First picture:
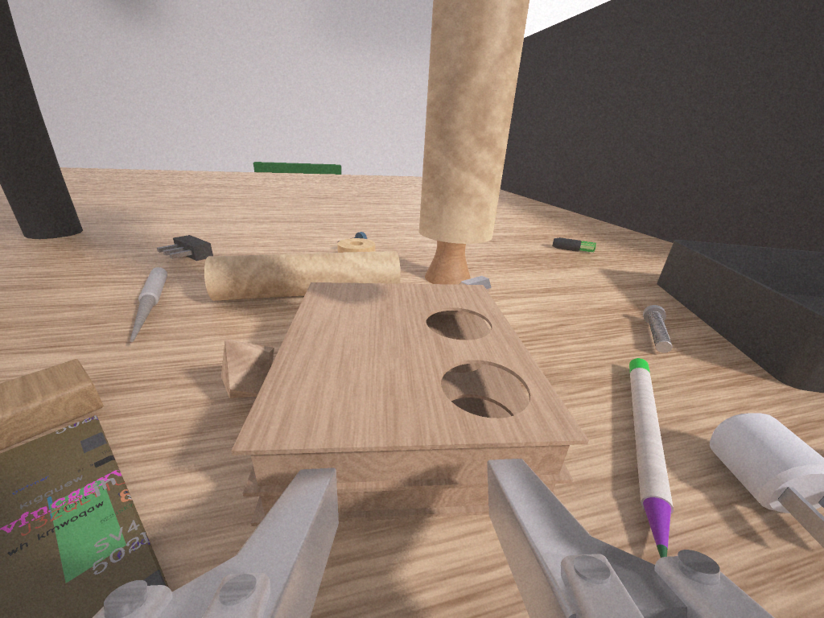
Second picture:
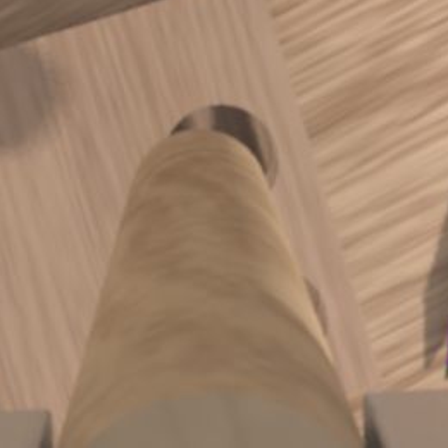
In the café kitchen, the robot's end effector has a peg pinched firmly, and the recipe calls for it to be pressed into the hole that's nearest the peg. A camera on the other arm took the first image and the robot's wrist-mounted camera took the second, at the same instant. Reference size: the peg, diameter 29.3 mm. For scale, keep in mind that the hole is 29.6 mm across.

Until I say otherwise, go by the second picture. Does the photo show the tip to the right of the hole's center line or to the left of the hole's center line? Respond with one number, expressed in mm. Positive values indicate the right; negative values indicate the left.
-6
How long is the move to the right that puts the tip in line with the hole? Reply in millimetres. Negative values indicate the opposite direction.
6
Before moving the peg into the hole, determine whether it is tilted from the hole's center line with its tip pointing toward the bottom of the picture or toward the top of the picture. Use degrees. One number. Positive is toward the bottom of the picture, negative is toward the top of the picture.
0.9
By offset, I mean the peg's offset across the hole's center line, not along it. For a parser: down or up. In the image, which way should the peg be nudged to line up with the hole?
down
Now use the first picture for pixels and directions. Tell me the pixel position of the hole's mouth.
(458, 322)
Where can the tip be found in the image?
(455, 233)
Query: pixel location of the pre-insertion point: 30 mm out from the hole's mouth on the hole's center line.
(466, 258)
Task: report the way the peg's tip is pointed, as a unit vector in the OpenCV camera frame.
[-0.05, 0.90, 0.44]
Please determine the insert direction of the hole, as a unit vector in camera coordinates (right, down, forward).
[-0.05, 0.89, 0.45]
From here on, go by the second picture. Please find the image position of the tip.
(198, 197)
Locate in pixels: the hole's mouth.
(220, 162)
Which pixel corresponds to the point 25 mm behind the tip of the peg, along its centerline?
(200, 230)
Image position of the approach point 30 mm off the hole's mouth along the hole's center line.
(224, 191)
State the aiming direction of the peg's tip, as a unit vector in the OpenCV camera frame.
[-0.02, -0.01, 1.00]
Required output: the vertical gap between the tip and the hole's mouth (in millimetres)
39
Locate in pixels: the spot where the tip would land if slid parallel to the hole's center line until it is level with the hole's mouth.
(197, 158)
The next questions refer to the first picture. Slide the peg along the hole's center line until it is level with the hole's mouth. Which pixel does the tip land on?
(445, 319)
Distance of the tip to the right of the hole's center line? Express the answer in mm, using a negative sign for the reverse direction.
-6
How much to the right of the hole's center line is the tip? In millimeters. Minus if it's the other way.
-6
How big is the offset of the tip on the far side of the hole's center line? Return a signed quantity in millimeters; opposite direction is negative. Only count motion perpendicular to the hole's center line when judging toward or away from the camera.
1
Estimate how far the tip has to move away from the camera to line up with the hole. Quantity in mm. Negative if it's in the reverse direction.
-1
